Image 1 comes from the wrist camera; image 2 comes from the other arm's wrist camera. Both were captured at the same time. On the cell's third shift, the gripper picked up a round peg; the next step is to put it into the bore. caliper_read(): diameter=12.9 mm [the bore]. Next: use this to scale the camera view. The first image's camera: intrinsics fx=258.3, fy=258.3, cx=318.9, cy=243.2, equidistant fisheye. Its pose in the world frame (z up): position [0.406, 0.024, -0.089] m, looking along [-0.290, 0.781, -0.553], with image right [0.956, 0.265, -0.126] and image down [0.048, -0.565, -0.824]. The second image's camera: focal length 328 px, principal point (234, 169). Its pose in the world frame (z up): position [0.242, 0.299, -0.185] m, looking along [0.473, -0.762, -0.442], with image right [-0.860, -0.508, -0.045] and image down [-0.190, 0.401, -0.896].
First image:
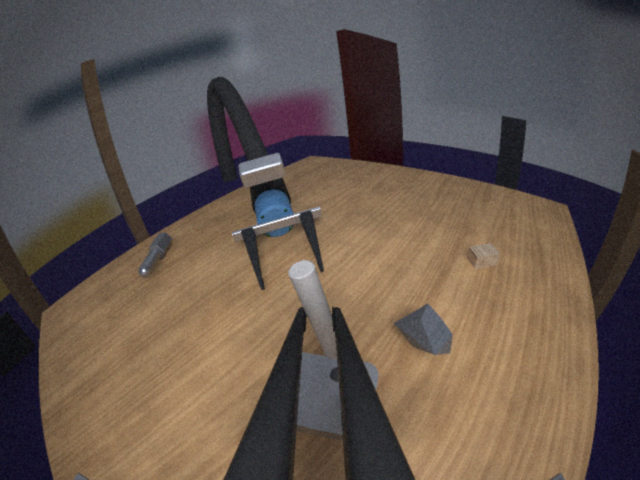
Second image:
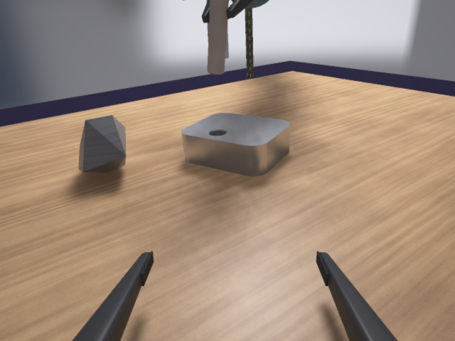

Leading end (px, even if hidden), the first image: (334, 351)
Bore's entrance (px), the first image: (338, 373)
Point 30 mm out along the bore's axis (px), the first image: (335, 353)
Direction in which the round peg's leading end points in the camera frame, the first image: [0.25, 0.80, 0.54]
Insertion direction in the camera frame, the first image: [0.13, 0.82, 0.55]
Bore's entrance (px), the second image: (217, 132)
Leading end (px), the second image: (215, 72)
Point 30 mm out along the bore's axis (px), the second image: (214, 91)
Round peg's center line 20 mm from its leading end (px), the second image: (217, 42)
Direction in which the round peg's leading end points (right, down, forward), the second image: [-0.08, 0.88, 0.47]
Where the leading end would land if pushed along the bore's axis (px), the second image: (219, 129)
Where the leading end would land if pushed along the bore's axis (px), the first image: (339, 380)
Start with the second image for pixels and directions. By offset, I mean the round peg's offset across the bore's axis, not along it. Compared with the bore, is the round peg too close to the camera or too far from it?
Too far
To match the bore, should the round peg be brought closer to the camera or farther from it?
Closer
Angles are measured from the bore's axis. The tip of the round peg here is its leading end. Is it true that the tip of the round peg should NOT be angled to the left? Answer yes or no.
yes
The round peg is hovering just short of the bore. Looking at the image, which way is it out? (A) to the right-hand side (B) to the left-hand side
A
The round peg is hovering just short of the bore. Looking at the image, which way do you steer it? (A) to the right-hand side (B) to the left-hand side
B
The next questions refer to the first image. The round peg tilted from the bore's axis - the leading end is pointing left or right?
Right
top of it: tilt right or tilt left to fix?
right
